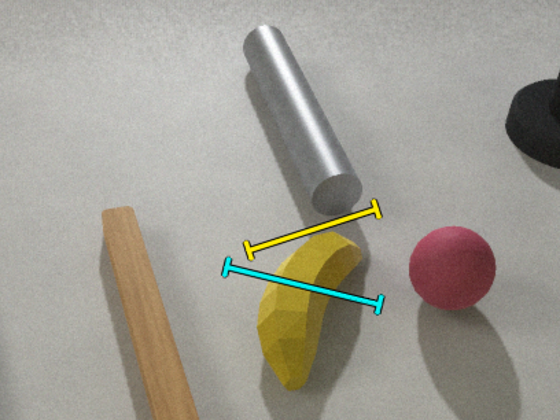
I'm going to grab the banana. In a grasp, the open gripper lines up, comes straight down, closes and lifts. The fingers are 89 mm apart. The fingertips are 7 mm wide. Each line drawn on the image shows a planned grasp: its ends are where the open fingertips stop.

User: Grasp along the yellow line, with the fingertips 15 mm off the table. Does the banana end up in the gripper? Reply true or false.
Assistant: false
